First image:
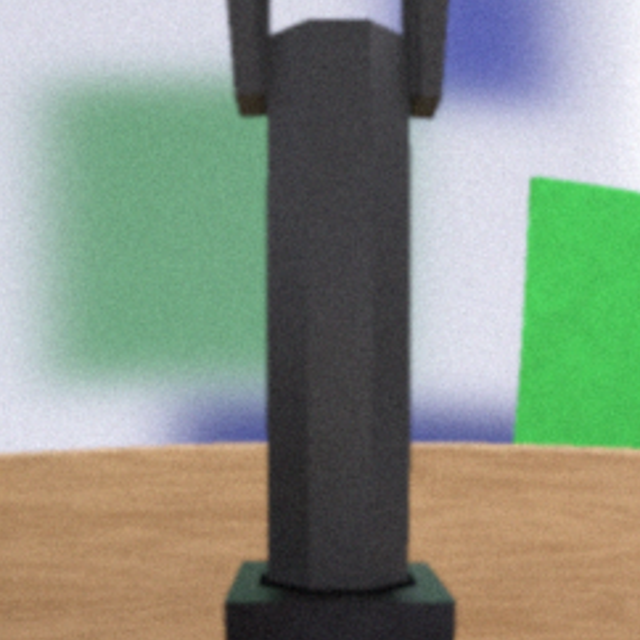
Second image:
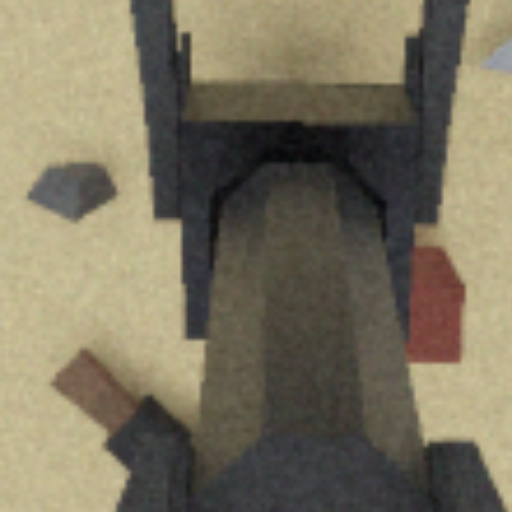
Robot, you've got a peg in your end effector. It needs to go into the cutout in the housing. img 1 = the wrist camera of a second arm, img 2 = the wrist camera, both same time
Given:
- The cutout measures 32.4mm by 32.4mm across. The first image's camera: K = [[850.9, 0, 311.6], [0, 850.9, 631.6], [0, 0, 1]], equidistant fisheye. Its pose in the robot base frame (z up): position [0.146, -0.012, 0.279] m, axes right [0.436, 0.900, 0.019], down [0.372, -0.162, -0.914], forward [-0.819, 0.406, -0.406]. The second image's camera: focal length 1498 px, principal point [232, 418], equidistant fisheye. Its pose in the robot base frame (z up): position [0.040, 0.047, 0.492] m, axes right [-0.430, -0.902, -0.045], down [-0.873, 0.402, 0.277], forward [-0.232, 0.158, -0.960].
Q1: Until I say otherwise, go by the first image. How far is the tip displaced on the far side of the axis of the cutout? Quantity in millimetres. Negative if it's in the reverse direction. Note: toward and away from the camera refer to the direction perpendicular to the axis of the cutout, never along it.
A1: 0.0
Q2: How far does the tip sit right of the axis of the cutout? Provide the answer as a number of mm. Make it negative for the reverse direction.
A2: 0.0
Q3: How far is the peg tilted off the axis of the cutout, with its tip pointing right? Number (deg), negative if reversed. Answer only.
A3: 0
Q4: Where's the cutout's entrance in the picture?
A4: [337, 578]
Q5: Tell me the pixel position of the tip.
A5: [337, 574]
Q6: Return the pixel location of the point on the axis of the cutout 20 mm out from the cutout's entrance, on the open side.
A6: [337, 482]
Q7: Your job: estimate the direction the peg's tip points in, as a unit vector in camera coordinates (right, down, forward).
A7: [0.00, 0.97, 0.25]
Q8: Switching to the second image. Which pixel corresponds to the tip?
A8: [298, 236]
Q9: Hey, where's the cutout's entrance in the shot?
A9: [298, 234]
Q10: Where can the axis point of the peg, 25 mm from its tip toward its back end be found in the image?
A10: [300, 283]
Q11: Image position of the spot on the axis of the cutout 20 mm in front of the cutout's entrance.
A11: [299, 271]
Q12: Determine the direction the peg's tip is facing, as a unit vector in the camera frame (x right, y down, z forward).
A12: [0.03, -0.43, 0.90]
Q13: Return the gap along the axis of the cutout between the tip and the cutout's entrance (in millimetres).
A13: 1.0
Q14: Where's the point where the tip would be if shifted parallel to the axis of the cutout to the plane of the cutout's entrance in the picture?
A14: [298, 234]
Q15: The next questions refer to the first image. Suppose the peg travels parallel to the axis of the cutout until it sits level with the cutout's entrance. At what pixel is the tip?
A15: [337, 578]
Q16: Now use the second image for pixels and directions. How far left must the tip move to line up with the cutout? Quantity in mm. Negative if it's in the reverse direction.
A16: 0.0
